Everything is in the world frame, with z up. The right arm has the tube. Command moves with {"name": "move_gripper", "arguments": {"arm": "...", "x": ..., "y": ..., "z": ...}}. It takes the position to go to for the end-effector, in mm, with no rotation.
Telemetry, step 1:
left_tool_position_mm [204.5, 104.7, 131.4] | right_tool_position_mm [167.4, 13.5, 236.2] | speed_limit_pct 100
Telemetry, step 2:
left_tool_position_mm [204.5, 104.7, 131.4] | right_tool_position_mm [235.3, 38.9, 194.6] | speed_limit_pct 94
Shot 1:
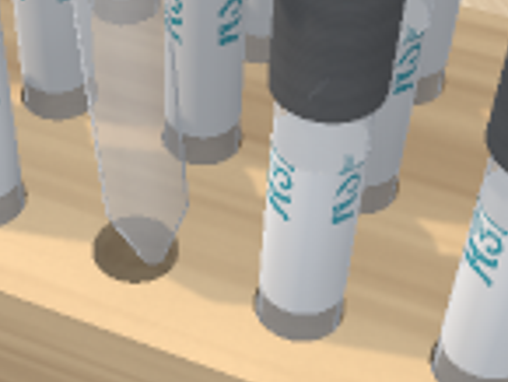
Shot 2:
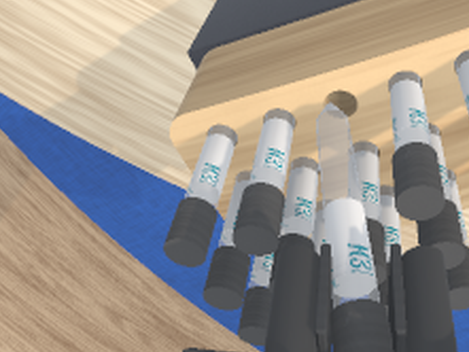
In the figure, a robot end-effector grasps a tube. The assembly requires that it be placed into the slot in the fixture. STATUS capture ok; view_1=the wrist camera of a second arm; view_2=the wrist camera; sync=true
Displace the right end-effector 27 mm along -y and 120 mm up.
{"name": "move_gripper", "arguments": {"arm": "right", "x": 235.3, "y": 11.9, "z": 314.6}}
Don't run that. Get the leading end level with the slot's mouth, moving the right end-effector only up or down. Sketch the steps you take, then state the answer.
Now at [235.3, 38.9, 194.6]
Move by [0.0, 0.0, -1.2]
x: 235.3 + 0.0 = 235.3
y: 38.9 + 0.0 = 38.9
z: 194.6 - 1.2 = 193.4
=> {"name": "move_gripper", "arguments": {"arm": "right", "x": 235.3, "y": 38.9, "z": 193.4}}
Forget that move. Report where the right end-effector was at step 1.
[167.4, 13.5, 236.2]
